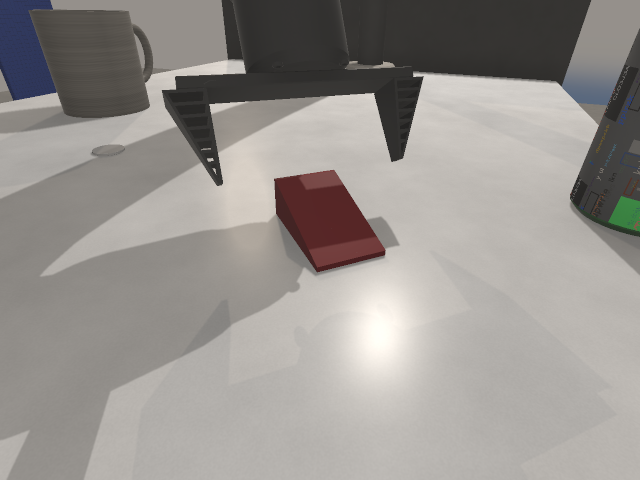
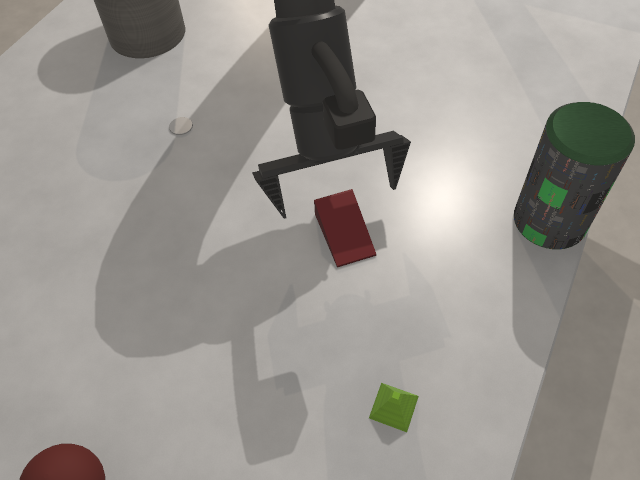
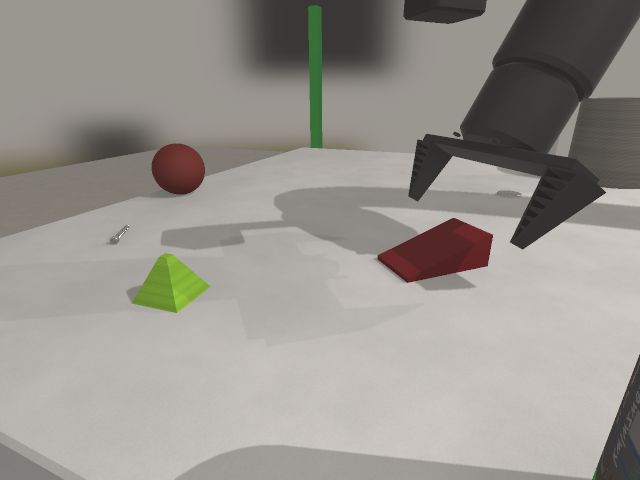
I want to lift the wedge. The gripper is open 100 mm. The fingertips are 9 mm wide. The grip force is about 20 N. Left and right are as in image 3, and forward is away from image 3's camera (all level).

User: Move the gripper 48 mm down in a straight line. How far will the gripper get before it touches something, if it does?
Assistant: About 28 mm
